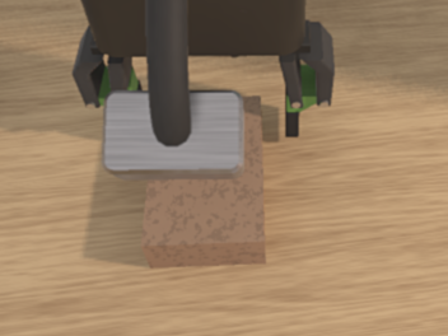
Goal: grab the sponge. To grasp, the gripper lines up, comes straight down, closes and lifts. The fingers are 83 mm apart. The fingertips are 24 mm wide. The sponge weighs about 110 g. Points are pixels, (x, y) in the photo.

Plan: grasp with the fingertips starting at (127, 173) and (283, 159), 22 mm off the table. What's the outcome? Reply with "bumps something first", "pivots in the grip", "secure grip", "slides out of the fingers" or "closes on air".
secure grip
